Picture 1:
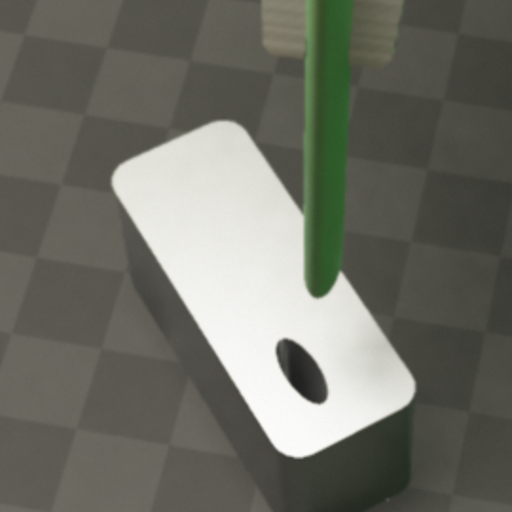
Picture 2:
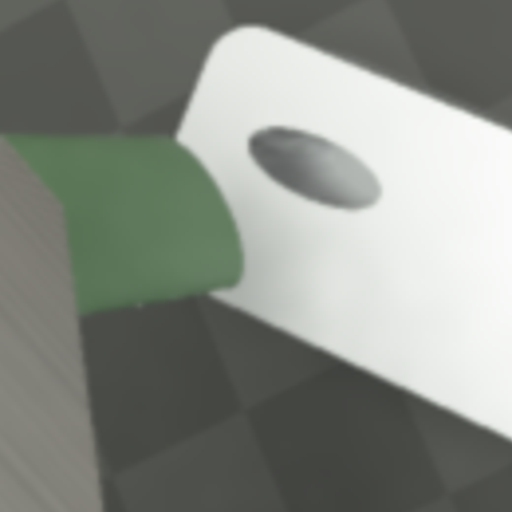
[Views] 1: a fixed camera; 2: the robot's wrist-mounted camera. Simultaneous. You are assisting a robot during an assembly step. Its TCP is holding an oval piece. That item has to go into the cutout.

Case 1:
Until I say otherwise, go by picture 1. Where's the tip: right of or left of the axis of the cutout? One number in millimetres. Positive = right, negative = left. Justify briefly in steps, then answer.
Tip at (323, 264), cutout at (301, 371)
Gap along the axis ≈ 30.4 mm
Pushed straight in, it lands at (326, 357)
Its miss has a component of 25.9 px right
Scale that way ≈ 5.53 px/mm
Offset = 25.9 / 5.53 = 4.7 mm
Answer: 4.7

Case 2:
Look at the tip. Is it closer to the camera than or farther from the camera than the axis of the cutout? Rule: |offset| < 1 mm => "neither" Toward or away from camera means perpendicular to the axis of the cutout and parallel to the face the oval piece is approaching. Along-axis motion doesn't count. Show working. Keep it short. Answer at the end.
Picture 1: tip at (323, 264), cutout at (301, 371)
Picture 2: tip at (199, 211), cutout at (313, 167)
Let g be the gap along the axis, d the offset away from picture 1's camera, and s the offset to the right in picture 1
s ≈ 4.7 mm
In picture 1 it looks 17.7 mm out along the axis: 0.51 g + 0.86 d - 0.01 s = 17.7
In picture 2 it looks 10.2 mm out along the axis: 0.3 g - 0.7 d + 0.65 s = 10.2
Solving: g = 30.2 mm, d = 2.7 mm
Answer: farther

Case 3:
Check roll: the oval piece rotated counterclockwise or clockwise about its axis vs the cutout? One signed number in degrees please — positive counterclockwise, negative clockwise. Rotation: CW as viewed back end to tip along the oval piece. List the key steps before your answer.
Across its tip, its midline runs from (309, 262) to (336, 265)
Matched to the cutout, that would run from (311, 269) to (334, 258)
So it's rolled about 37° clockwise
Answer: -37

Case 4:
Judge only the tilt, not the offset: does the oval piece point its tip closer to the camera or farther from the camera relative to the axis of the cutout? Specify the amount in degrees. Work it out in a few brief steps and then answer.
If it were straight, the oval piece would be seen about 34° from end-on
It's seen about 35° from end-on
Its back end leans 35 - 34 = 1° farther from the camera, so its tip points closer to the camera
Answer: 1 degree closer
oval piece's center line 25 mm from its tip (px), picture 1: (325, 172)
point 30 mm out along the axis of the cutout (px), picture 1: (295, 279)
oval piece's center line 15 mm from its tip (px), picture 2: (137, 216)
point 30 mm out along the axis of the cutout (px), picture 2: (219, 156)
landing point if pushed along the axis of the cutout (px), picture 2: (297, 216)

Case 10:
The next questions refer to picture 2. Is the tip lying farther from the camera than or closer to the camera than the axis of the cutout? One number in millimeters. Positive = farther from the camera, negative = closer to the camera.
1.4

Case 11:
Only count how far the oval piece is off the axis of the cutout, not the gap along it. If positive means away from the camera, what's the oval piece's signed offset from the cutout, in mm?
+1.4 mm
